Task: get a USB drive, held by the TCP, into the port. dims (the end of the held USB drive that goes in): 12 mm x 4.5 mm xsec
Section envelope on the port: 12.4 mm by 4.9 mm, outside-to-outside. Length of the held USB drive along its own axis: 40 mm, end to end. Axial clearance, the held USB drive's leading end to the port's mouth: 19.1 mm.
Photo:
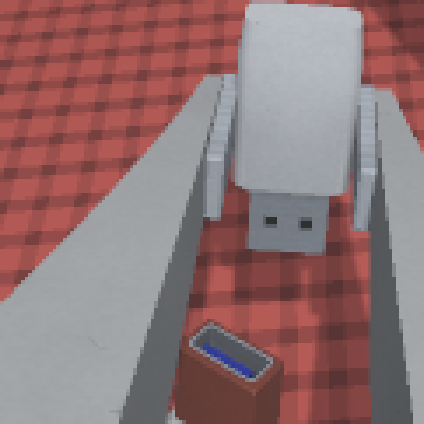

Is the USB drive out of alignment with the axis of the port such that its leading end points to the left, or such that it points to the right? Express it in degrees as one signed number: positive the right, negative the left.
0.4
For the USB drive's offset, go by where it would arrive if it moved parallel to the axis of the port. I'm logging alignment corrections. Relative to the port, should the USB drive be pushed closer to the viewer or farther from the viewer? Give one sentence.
It should be pushed closer to the viewer.
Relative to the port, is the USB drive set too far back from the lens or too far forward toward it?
Too far back from the lens, 3.6 mm.
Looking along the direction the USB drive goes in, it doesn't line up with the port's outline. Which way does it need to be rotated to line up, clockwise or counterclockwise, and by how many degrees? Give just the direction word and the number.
clockwise 32.2
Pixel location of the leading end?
[286, 243]
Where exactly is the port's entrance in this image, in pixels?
[230, 352]
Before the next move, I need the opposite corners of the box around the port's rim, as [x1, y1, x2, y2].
[190, 326, 271, 380]
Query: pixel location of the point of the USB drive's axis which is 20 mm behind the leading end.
[294, 134]
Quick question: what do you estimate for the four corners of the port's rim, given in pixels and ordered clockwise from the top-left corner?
[190, 343], [210, 326], [271, 361], [252, 380]
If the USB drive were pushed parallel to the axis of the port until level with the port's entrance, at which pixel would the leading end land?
[278, 338]
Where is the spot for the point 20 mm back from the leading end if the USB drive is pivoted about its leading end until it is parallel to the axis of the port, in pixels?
[295, 134]
